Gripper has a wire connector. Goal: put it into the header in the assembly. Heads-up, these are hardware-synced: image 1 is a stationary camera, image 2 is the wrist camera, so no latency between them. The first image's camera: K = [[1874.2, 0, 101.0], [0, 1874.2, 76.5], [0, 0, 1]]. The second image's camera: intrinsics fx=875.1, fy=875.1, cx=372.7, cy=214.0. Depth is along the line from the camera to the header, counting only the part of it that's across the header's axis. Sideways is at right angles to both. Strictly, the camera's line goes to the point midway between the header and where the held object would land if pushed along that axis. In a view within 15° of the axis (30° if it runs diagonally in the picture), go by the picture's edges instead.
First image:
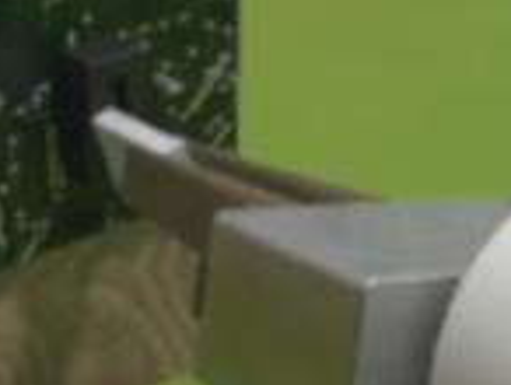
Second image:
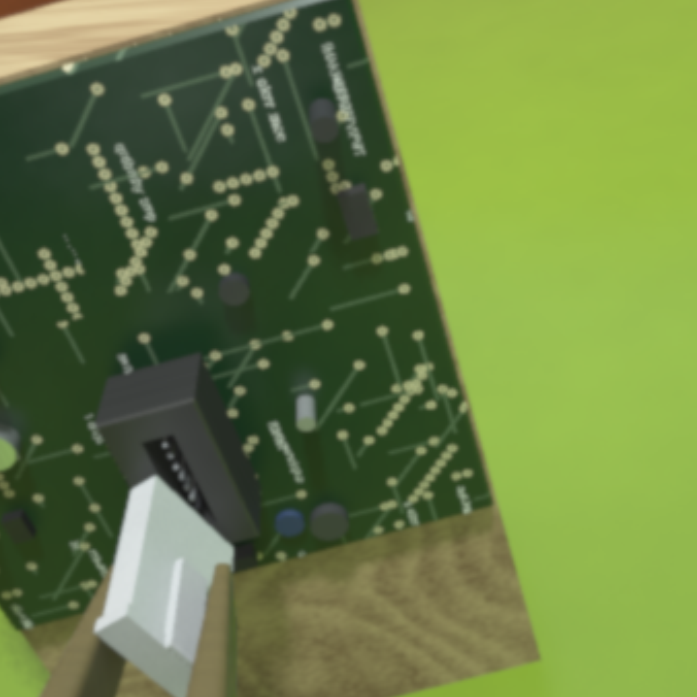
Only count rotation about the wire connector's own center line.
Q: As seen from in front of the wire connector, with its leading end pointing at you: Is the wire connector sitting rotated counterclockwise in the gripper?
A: no

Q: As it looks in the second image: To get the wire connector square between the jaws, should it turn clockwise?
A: yes

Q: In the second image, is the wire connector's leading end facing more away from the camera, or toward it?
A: away
